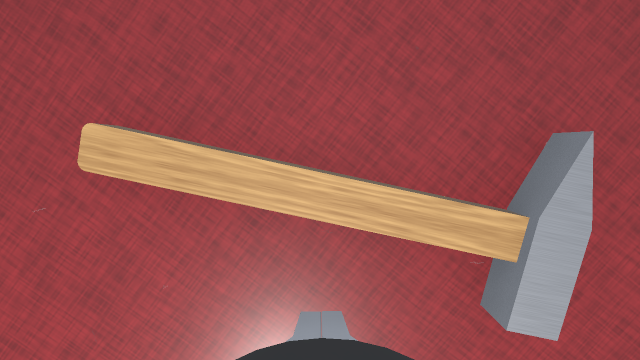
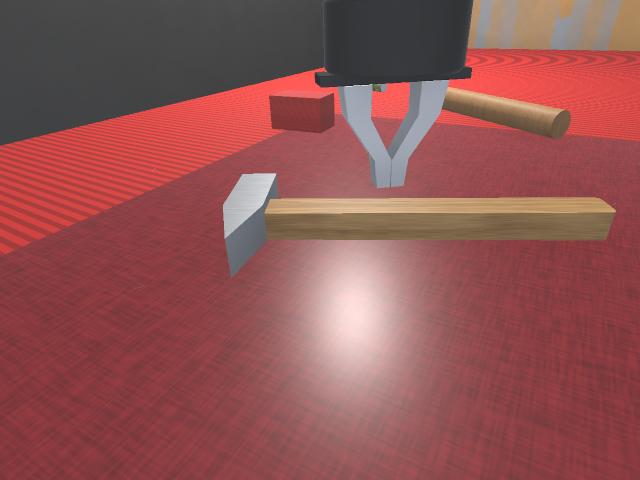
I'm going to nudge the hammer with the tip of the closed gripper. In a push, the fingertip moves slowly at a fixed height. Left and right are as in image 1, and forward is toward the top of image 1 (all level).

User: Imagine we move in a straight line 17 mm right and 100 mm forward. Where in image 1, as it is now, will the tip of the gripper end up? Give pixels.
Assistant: (362, 93)

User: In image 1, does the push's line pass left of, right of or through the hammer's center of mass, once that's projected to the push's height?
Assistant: Left of it

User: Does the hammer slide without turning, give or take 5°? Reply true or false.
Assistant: false

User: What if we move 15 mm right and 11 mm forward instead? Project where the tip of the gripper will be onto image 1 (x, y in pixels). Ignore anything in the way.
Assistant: (355, 303)
